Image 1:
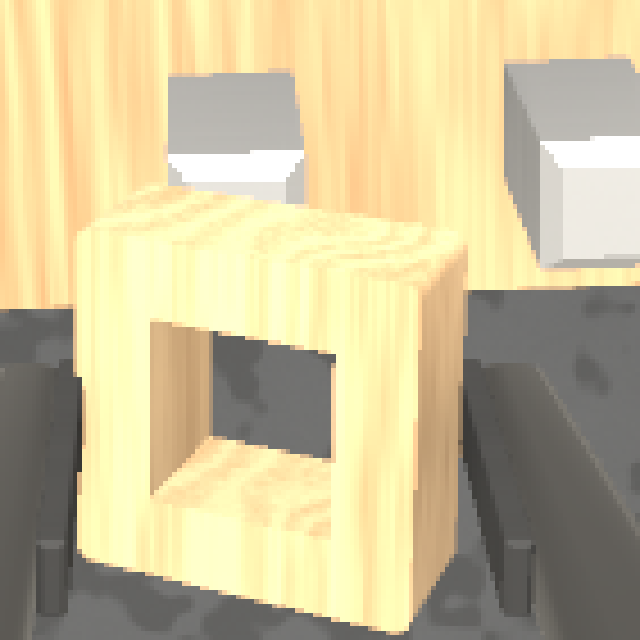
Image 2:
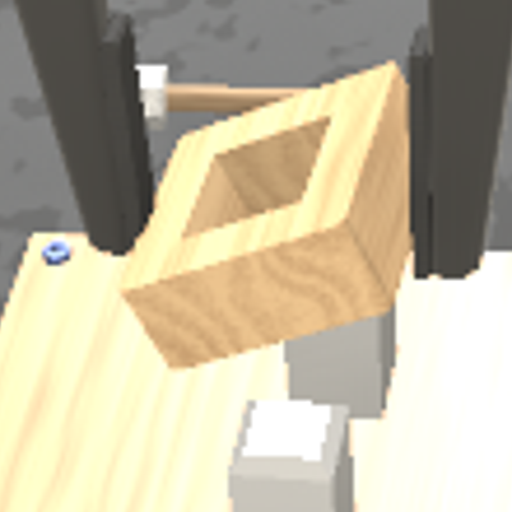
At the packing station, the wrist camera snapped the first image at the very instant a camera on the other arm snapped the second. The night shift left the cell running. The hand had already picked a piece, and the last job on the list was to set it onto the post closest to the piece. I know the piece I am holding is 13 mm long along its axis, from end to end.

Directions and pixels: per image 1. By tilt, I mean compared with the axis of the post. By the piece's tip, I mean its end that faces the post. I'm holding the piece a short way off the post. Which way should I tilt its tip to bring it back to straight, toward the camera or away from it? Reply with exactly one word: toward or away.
toward
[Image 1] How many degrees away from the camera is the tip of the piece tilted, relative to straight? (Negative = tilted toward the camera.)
4.1°
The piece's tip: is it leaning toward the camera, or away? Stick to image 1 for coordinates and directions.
away
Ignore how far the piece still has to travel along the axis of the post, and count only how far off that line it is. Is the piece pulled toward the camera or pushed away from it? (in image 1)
pushed
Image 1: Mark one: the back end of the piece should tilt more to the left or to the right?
right
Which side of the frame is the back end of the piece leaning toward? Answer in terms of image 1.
Left
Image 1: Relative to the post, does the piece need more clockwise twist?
No.
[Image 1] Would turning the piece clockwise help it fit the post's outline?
No.
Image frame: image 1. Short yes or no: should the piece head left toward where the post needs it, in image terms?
Yes
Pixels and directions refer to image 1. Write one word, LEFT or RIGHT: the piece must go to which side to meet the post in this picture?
LEFT
